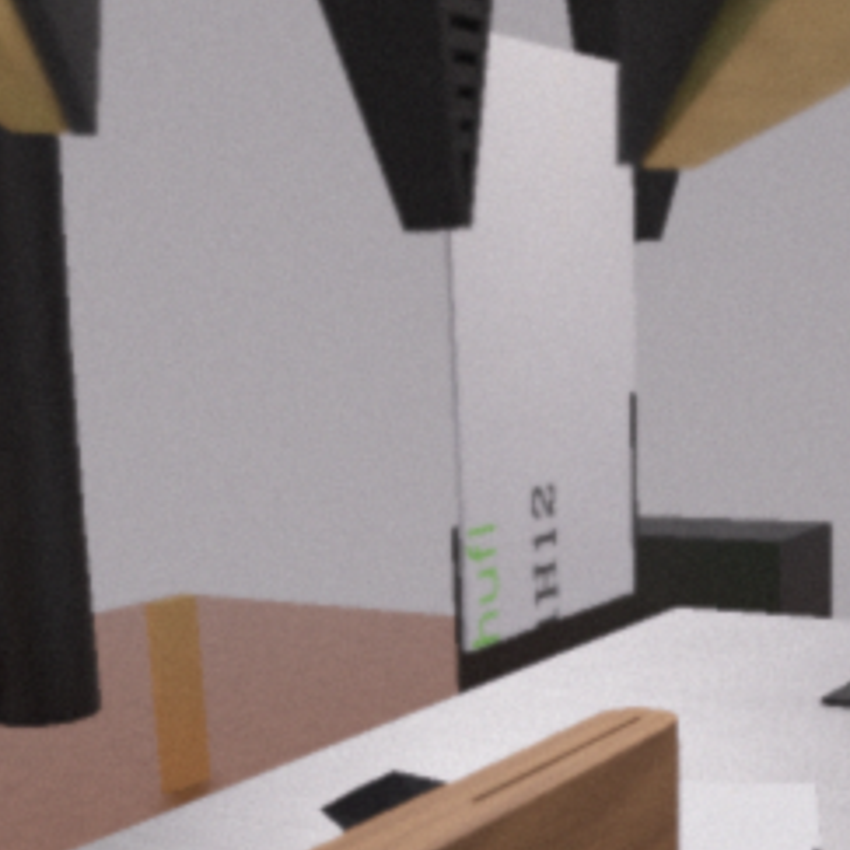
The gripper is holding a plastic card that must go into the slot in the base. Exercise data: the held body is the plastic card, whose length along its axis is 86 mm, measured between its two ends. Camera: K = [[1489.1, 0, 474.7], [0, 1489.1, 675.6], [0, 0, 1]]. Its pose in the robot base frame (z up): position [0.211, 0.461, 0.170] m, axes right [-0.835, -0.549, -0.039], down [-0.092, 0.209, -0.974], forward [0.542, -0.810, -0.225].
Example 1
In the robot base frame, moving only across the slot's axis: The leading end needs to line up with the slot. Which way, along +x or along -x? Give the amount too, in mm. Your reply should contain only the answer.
0.0 mm

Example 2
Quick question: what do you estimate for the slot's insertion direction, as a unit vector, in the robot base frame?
[0.00, 0.00, -1.00]

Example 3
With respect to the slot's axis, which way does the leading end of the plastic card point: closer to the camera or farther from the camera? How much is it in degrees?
Farther, 0.3 degrees

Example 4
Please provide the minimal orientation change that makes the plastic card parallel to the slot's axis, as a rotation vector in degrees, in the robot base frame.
[0, 0, 0]
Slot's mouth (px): [563, 756]
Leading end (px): [559, 617]
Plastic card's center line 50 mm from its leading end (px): [550, 297]
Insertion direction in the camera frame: [0.04, 0.97, 0.22]
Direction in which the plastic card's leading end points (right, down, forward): [0.04, 0.97, 0.23]
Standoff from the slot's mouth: 23.1 mm
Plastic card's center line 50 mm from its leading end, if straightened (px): [550, 297]
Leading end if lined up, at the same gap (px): [559, 617]
